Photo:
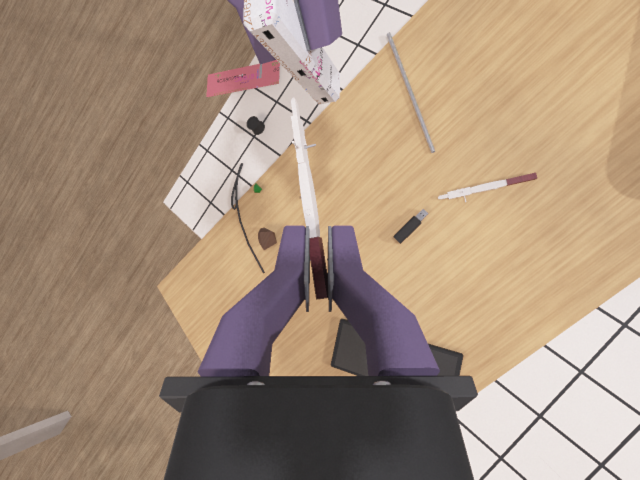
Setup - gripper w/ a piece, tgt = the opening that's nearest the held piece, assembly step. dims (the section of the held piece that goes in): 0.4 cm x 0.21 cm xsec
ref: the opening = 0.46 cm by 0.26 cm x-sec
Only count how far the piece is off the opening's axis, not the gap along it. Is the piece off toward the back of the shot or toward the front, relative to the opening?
Toward the back

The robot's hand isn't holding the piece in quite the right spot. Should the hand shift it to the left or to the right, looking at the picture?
It should shift it to the right.

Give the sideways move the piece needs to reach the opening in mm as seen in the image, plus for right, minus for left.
+3 mm

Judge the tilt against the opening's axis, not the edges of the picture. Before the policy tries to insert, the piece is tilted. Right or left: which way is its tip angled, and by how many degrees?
Left, 9 degrees

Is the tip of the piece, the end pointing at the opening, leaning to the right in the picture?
No

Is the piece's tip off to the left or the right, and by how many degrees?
The left, 9°

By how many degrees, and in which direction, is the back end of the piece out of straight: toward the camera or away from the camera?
6°, toward the camera

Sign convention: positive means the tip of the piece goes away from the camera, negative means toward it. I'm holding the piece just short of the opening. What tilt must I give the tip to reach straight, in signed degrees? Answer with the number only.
-6

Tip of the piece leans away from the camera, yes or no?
Yes
